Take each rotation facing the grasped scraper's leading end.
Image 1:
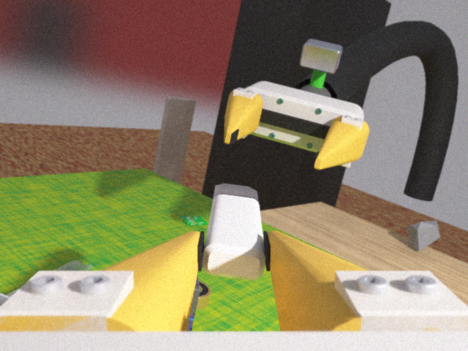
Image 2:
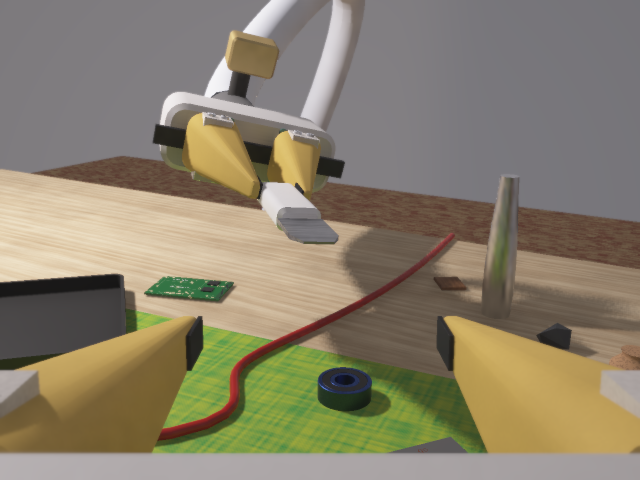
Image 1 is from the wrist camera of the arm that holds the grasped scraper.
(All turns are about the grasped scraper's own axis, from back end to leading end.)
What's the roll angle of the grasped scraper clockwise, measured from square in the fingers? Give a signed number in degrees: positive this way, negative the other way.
-7.8
